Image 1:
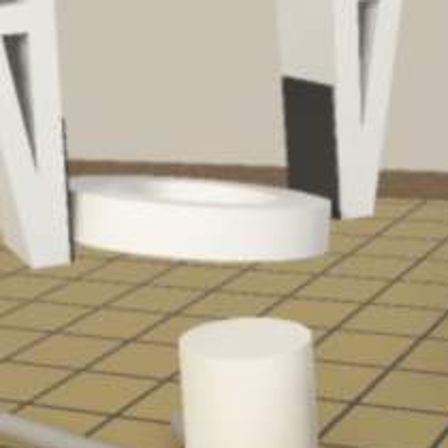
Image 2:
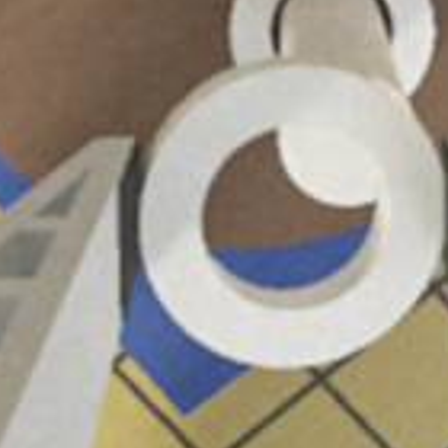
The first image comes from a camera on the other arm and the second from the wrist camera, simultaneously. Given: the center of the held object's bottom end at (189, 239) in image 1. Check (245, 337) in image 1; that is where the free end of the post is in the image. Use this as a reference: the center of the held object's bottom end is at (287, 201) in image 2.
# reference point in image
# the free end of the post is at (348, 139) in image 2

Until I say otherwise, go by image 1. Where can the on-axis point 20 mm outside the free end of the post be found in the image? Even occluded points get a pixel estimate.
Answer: (234, 176)
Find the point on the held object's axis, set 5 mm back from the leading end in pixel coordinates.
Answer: (192, 197)
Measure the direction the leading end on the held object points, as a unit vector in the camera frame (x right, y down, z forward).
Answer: [-0.07, 1.00, -0.02]
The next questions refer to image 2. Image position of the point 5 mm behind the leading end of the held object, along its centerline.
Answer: (295, 216)
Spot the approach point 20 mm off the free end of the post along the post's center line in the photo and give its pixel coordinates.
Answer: (357, 200)
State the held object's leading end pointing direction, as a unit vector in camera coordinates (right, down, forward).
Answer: [-0.17, -0.13, 0.98]
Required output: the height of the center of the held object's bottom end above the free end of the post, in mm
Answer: 13.8 mm
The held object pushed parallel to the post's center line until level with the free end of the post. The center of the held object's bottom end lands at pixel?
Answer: (287, 159)
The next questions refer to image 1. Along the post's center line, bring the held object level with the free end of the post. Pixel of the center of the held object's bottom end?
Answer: (197, 353)
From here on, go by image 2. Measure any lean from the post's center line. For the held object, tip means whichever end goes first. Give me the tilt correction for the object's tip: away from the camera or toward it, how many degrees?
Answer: Toward the camera, 2°
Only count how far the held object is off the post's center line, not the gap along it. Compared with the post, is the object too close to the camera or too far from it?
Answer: Too far
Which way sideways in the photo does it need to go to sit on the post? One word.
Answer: right
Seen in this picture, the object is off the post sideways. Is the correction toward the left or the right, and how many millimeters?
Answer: Toward the right, 7.4 mm
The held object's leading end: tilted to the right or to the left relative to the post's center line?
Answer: Left
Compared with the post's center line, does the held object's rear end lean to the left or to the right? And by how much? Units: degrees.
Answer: Right, 10 deg
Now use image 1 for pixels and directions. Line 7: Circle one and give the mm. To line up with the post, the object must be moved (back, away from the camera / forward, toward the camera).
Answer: Back, away from the camera, 5.0 mm
